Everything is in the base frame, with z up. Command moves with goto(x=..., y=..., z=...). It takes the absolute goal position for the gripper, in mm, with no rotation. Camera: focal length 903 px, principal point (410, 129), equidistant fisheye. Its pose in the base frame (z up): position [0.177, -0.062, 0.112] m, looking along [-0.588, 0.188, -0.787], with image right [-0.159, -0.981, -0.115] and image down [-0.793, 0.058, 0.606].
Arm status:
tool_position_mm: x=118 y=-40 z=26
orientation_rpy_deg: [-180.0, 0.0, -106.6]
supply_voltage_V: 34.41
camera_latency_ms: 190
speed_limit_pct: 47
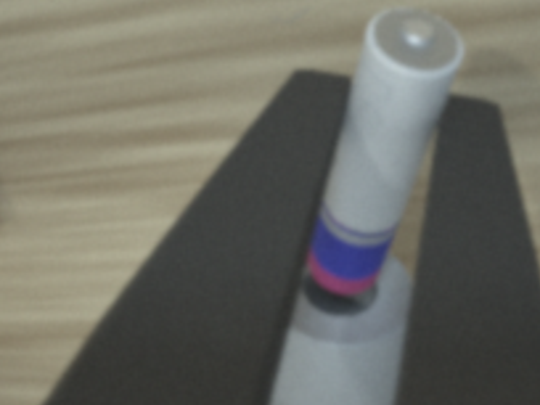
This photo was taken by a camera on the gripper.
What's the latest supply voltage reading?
34.41 V
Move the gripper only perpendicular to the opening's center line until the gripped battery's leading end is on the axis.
goto(x=118, y=-40, z=26)
